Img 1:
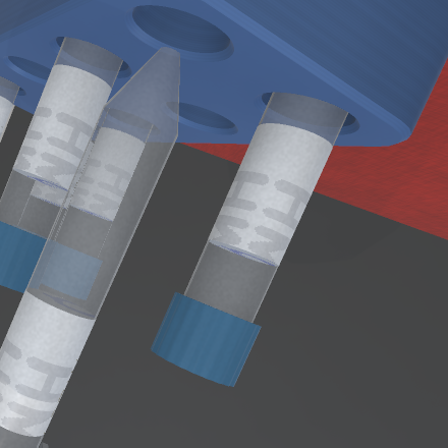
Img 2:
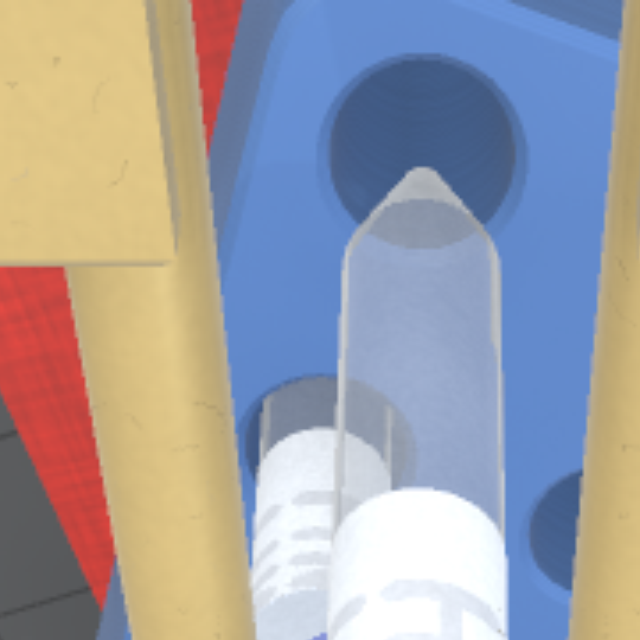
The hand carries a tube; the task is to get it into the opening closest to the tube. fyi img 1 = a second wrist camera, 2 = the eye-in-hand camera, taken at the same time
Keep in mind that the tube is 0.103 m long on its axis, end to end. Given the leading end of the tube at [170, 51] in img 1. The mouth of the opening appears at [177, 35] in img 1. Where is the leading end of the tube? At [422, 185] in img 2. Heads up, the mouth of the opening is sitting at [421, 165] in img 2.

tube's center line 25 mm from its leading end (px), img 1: [114, 179]
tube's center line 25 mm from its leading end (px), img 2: [420, 357]
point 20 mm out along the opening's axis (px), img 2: [421, 288]
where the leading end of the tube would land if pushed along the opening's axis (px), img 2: [422, 168]
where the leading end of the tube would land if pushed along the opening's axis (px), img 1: [177, 36]
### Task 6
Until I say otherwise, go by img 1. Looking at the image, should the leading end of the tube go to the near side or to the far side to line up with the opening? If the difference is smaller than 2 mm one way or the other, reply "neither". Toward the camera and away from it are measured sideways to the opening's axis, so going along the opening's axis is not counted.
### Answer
neither
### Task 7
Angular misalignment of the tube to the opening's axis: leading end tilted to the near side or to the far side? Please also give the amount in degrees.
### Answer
3° to the near side
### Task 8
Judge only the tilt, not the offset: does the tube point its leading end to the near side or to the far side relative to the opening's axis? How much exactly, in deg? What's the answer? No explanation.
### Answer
3° to the near side
